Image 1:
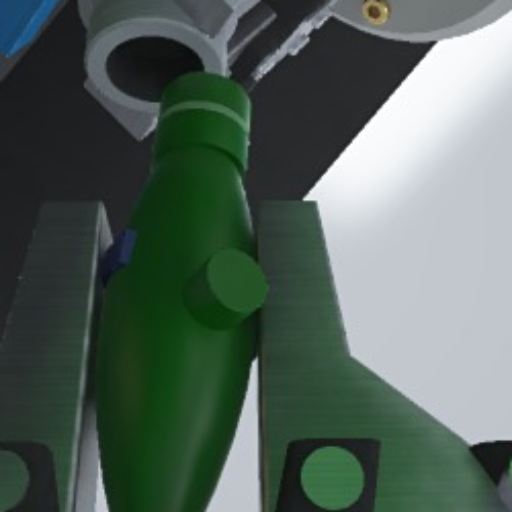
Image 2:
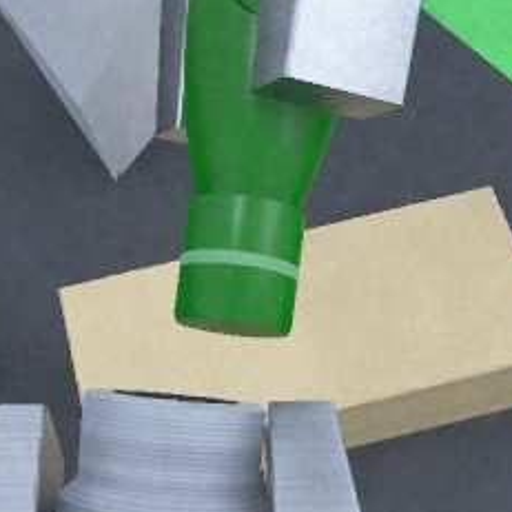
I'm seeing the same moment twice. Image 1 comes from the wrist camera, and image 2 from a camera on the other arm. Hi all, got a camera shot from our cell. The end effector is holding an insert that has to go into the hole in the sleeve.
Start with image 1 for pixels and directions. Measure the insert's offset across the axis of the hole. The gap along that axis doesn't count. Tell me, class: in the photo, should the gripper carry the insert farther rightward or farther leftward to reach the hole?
It should carry it farther leftward.
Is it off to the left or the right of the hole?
right
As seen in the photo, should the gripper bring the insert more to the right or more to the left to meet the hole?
It should bring it more to the left.
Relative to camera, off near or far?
Near
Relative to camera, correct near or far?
Far
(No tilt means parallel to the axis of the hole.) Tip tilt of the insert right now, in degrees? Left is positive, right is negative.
-4.5°
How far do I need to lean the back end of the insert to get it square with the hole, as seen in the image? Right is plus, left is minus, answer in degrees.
4.5°
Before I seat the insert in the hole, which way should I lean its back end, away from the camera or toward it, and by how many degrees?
Away from the camera, by 3.7 degrees.
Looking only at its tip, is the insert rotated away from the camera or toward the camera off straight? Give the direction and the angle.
Away from the camera, 3.7°
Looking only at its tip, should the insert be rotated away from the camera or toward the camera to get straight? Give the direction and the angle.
Toward the camera, 3.7°
